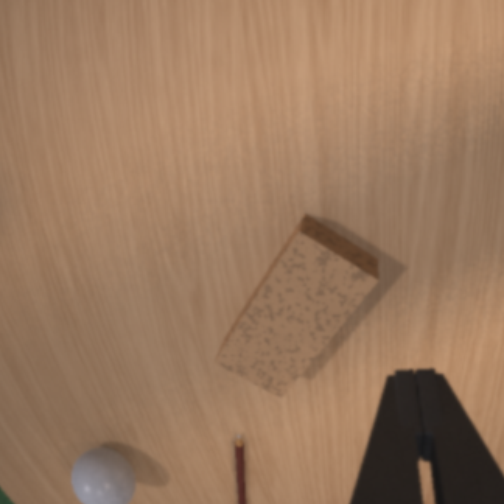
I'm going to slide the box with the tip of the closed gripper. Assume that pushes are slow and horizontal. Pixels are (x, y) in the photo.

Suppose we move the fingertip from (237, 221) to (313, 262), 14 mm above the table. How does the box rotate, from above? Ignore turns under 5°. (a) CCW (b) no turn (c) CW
c
